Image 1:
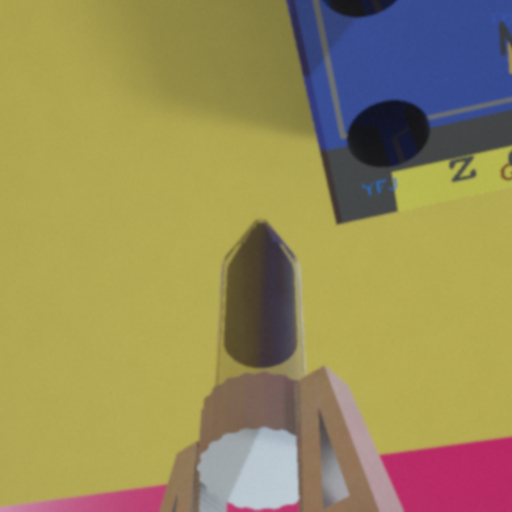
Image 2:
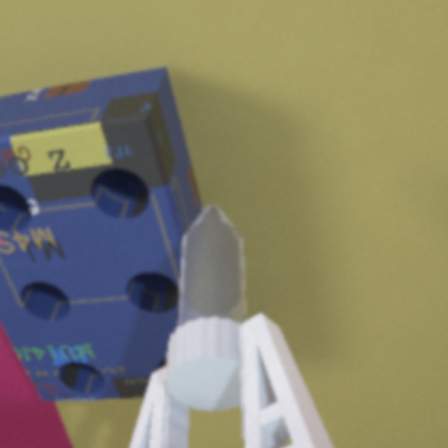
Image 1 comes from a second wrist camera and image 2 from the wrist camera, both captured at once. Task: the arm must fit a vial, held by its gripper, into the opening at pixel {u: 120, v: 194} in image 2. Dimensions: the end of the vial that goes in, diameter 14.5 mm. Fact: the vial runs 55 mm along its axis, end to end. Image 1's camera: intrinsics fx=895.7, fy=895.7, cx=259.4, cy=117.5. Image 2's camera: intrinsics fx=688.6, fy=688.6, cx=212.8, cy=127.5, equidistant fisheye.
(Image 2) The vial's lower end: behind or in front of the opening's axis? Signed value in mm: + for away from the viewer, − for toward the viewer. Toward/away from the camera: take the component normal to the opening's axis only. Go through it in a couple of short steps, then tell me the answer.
Image 2: tip at (212, 209), opening at (120, 194)
Image 1: tip at (260, 226), opening at (388, 134)
Let g be the gap along the axis, d the offset away from image 2's camera, and s the offset to the right in image 2
s ≈ 25.2 mm
In image 2 it looks -4.3 mm out along the axis: 0.58 g + 0.81 d - 0.09 s = -4.3
In image 1 it looks 9.1 mm out along the axis: 0.63 g - 0.65 d - 0.43 s = 9.1
Solving: g = 16.7 mm, d = -14.5 mm
Answer: -14.5
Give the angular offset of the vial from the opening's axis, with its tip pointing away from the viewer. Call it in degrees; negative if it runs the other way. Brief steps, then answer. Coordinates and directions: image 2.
Tip at (212, 209)
50 mm back along its center line: (212, 364)
If it were straight, that would be at (190, 351)
The difference has a component of 8.1 px away from the viewer
At about 3.43 px/mm, that's 8.1 / 3.43 = 2.4 mm
Its tail end leans asin(2.4 / 50) = 3° that way, so its tip points toward the viewer
Answer: -3
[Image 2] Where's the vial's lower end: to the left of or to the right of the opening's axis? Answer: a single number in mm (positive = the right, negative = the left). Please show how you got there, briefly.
Tip at (212, 209), opening at (120, 194)
Gap along the axis ≈ 16.9 mm
Pushed straight in, it lands at (218, 175)
Its miss has a component of 90.0 px to the right
Scale that way ≈ 3.57 px/mm
Offset = 90.0 / 3.57 = 25.2 mm
Answer: +25.2
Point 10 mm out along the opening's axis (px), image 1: (398, 164)
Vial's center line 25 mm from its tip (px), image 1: (260, 317)
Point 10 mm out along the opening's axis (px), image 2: (112, 213)
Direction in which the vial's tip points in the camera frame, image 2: [0.00, -0.52, 0.85]
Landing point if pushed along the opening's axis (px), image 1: (253, 171)
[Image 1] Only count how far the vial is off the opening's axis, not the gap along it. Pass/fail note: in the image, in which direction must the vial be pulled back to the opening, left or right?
Right
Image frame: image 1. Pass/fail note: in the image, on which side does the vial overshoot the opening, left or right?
Left
